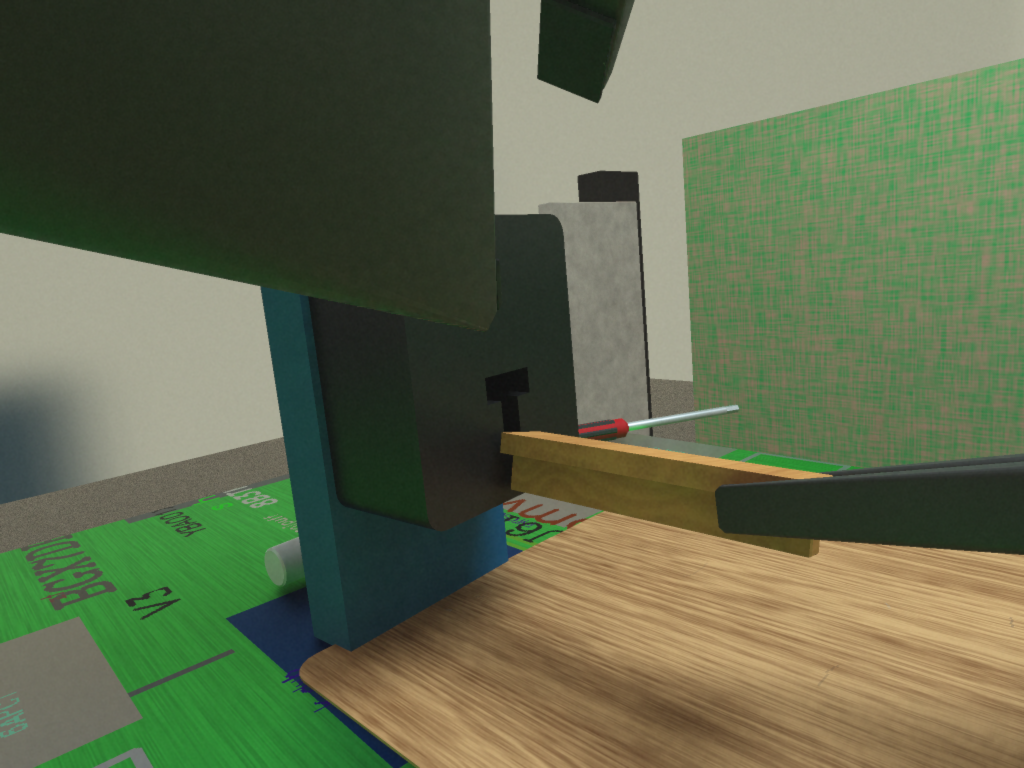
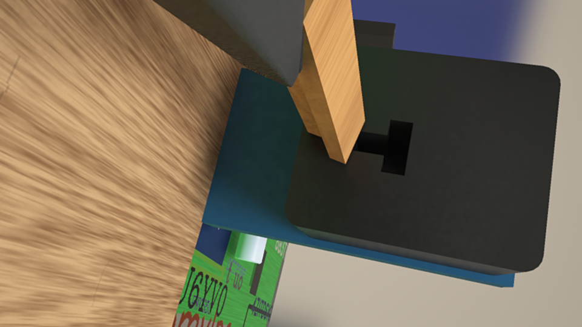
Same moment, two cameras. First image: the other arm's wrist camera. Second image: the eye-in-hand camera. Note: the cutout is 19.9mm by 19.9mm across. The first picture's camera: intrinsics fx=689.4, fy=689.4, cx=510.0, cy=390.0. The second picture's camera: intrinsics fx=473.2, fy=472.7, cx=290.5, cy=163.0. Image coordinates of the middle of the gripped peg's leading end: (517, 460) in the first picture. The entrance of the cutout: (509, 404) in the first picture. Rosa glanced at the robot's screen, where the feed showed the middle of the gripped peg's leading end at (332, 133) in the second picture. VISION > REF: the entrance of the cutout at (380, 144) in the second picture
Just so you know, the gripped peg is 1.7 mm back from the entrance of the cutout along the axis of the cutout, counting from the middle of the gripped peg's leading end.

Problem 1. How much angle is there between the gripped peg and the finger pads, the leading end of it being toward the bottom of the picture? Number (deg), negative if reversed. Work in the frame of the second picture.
+1
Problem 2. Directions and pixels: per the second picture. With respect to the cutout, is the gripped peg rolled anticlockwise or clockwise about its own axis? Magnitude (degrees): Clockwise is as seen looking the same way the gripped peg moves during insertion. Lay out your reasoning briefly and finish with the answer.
Across its leading end, its midline runs from (312, 126) to (354, 141)
Matched to the cutout, that would run from (310, 130) to (355, 137)
So it's rolled about 13° clockwise
Answer: 13° clockwise
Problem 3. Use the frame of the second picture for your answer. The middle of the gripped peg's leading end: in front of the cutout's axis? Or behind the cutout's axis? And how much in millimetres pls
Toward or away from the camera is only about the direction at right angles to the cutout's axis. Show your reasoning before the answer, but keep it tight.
The second picture: leading end at (332, 133), cutout at (380, 144)
The first picture: leading end at (517, 460), cutout at (509, 404)
Let g be the gap along the axis, d the offset away from the second picture's camera, and s the offset to the right in the second picture
s ≈ -16.6 mm
In the second picture it looks 3.4 mm out along the axis: 0.29 g + 0.94 d + 0.16 s = 3.4
In the first picture it looks 3.8 mm out along the axis: 0.76 g - 0.55 d - 0.35 s = 3.8
Solving: g = 1.6 mm, d = 5.9 mm
Answer: 5.9 mm behind
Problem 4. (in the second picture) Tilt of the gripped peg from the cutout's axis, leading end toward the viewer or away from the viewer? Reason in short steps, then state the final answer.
If it were straight, the gripped peg would be seen about 19° from end-on
It's seen about 21° from end-on
Its rear end leans 21 - 19 = 2° away from the viewer, so its leading end points toward the viewer
Answer: Toward
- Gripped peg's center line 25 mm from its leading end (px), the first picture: (583, 472)
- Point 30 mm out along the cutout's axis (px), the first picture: (591, 410)
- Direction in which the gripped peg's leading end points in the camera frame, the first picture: [-0.74, -0.08, 0.66]
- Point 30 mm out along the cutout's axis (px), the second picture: (382, 115)
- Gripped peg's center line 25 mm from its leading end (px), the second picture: (324, 107)
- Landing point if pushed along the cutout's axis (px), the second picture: (333, 135)
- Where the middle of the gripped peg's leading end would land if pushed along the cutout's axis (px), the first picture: (513, 459)
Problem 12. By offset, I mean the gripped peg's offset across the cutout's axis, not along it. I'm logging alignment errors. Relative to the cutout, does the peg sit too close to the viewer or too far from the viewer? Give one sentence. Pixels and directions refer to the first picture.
It sits too far from the viewer.
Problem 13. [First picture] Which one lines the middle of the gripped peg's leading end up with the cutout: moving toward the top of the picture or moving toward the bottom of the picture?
Up
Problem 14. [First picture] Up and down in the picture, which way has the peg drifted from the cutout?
Down
